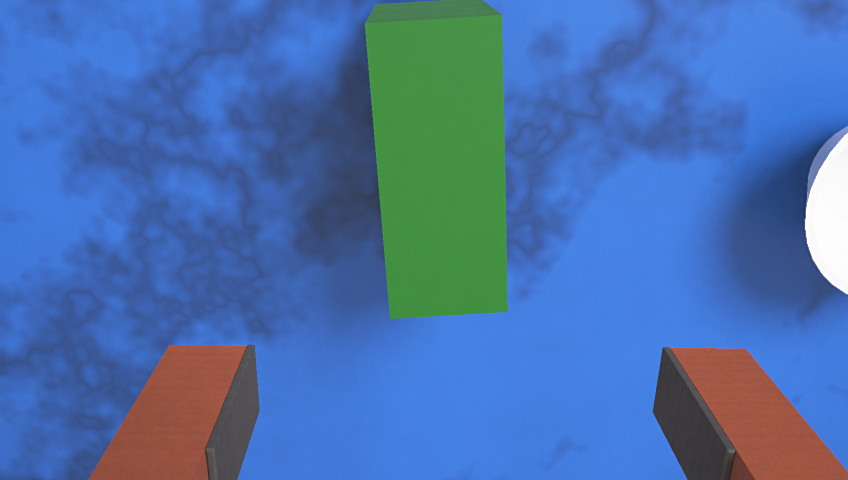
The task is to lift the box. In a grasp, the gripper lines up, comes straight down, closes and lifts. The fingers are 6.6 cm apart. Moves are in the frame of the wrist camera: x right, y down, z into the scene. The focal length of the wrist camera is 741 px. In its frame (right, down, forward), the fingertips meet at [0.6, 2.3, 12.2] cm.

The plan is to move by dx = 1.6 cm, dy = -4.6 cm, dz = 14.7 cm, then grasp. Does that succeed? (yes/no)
no

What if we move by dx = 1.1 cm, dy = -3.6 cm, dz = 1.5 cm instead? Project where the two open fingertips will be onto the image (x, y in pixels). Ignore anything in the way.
[335, 169] and [689, 173]

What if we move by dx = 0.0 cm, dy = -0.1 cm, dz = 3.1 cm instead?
[291, 345] and [609, 347]

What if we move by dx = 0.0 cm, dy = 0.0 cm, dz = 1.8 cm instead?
[279, 359] and [626, 361]
